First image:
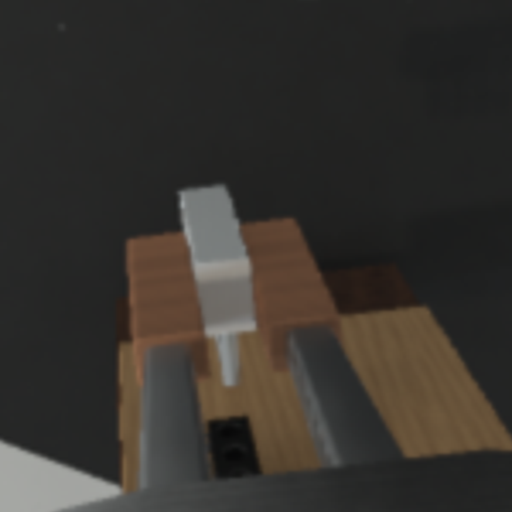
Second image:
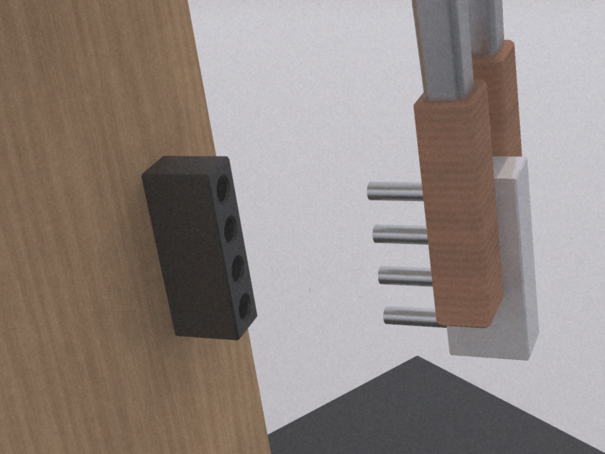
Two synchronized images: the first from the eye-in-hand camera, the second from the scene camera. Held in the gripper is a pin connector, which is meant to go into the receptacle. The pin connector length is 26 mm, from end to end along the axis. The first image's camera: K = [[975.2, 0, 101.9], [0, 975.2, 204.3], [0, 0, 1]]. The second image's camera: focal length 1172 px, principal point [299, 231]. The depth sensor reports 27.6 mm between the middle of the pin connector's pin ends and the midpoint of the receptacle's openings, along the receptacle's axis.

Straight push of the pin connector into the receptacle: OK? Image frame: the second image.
Yes. It's lined up and straight, so guide it straight in.
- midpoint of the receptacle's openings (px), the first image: [236, 464]
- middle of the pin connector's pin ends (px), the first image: [224, 346]
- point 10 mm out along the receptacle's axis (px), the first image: [232, 423]
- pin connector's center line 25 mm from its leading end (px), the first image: [211, 226]
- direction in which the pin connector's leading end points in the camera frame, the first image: [0.14, 0.92, 0.38]
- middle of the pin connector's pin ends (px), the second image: [378, 254]
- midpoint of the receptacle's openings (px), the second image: [234, 249]
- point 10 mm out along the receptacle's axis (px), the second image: [284, 251]
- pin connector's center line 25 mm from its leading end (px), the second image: [522, 260]
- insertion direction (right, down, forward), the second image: [-0.92, -0.03, 0.38]
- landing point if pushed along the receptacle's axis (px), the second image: [233, 248]
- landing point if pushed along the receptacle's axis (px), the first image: [237, 465]
